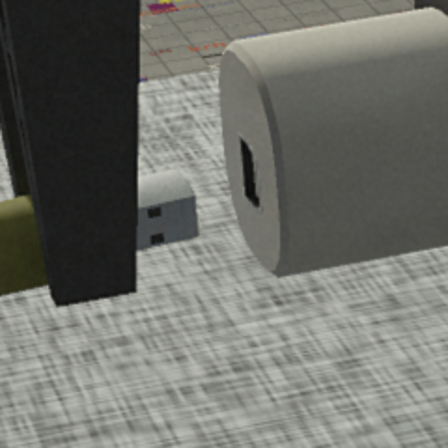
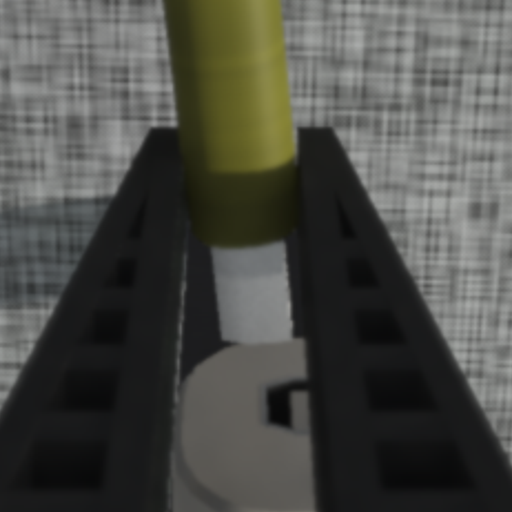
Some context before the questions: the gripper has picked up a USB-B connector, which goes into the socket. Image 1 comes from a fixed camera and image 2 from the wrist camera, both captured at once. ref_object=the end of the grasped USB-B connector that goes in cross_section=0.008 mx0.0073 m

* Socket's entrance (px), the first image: (250, 175)
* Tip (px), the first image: (188, 206)
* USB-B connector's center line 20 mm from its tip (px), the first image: (38, 240)
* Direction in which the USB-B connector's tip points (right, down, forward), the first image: [0.93, -0.17, 0.32]
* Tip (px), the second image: (256, 322)
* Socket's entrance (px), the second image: (302, 404)
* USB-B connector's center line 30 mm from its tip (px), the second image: (228, 62)
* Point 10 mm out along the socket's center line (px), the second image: (303, 324)
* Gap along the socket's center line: 10 mm
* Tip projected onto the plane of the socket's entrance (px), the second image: (256, 400)
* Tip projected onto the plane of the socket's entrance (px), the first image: (261, 193)

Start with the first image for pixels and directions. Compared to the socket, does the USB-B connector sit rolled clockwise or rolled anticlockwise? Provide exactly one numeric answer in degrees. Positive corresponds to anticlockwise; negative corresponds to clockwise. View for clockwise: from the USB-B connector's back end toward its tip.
0

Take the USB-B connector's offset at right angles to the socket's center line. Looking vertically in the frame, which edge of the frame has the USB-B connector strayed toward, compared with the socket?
The bottom edge

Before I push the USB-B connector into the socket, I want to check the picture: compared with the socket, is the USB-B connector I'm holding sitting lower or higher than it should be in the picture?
lower

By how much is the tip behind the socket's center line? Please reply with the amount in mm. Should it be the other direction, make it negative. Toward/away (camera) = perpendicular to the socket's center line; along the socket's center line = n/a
-4

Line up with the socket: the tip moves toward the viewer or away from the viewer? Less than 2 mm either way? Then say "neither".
Away

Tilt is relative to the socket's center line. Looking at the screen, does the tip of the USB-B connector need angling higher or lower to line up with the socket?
Lower

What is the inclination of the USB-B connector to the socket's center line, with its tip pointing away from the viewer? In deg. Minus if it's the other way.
5

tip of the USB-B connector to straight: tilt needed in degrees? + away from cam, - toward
-5°
